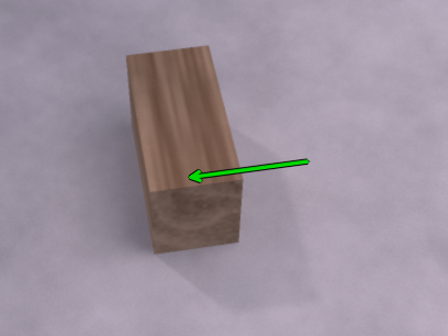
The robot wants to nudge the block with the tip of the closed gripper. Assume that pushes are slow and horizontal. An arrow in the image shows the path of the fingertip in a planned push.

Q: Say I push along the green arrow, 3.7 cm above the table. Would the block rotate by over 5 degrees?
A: Yes

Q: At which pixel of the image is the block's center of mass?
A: (181, 148)

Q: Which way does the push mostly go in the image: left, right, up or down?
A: left

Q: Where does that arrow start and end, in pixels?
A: From (306, 161) to (190, 177)
